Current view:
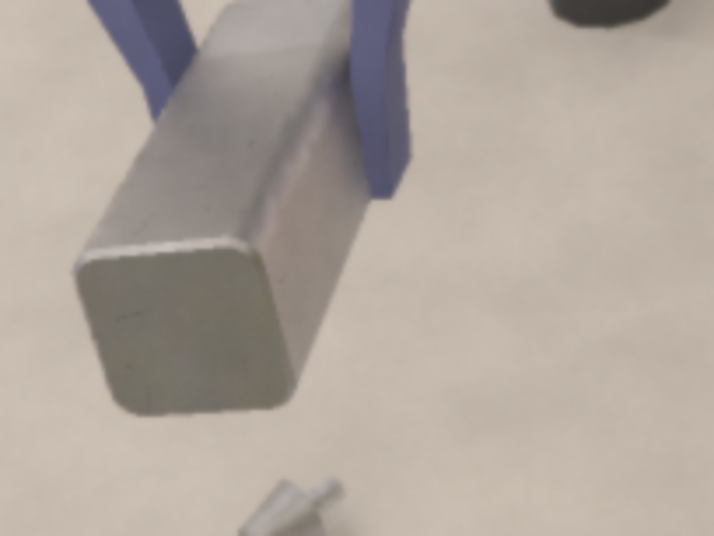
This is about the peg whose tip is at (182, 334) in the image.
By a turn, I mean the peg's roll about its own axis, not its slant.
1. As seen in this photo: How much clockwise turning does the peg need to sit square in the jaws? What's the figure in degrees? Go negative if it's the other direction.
+3
